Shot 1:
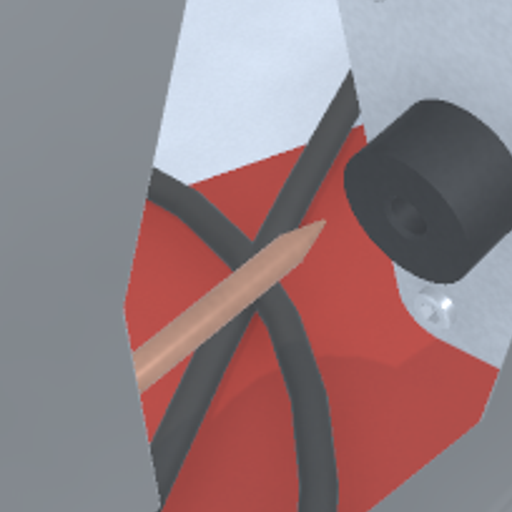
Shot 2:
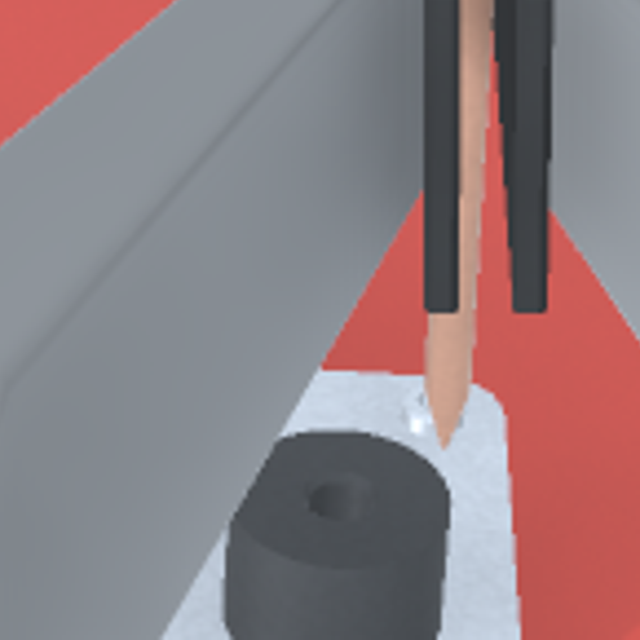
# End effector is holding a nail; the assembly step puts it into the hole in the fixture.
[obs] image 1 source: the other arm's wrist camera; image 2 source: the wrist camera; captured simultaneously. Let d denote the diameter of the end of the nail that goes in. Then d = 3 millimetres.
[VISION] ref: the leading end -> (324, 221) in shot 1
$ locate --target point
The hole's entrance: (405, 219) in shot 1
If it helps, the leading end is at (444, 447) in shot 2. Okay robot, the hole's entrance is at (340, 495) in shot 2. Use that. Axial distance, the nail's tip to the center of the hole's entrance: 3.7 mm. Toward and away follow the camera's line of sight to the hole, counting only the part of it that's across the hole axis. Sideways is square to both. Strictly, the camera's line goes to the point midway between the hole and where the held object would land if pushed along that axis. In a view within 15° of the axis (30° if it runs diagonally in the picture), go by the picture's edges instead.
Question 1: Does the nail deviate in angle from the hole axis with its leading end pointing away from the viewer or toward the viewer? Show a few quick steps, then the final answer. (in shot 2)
Leading end at (444, 447)
30 mm back along its center line: (468, 27)
If it were straight, that would be at (481, 9)
The difference has a component of 16.5 px toward the viewer
At about 6.56 px/mm, that's 16.5 / 6.56 = 2.5 mm
Its back end leans asin(2.5 / 30) = 5° that way, so its leading end points away from the viewer
So: Away
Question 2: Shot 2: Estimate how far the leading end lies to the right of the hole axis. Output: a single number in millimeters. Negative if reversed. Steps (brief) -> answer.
Leading end at (444, 447), hole at (340, 495)
Gap along the axis ≈ 3.7 mm
Pushed straight in, it lands at (439, 497)
Its miss has a component of 99.0 px to the right
Scale that way ≈ 15.51 px/mm
Offset = 99.0 / 15.51 = 6.4 mm
So: 6.4
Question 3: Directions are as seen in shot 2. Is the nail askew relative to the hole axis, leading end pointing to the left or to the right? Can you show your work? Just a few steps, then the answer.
Leading end at (444, 447)
30 mm back along its center line: (468, 27)
If it were straight, that would be at (481, 9)
The difference has a component of 13.0 px to the left
At about 16.43 px/mm, that's 13.0 / 16.43 = 0.8 mm
Its back end leans asin(0.8 / 30) = 2° that way, so its leading end points to the right
So: Right
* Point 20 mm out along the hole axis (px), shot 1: (245, 365)
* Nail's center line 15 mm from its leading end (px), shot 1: (203, 319)
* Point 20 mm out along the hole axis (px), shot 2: (362, 210)
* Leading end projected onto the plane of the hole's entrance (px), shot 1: (351, 197)
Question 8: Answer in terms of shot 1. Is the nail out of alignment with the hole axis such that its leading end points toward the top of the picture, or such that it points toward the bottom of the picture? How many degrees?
2 deg down
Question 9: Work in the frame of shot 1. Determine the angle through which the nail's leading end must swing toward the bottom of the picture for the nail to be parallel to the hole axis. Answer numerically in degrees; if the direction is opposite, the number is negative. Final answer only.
-2
